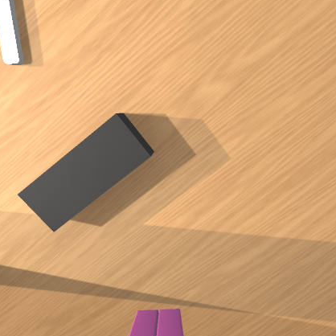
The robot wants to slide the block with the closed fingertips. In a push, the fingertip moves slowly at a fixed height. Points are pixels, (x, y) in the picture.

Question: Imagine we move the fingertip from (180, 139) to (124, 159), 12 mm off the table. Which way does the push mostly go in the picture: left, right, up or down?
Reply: left

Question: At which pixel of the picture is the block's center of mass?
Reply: (89, 172)

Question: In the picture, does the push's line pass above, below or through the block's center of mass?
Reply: Through it

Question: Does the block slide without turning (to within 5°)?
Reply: Yes
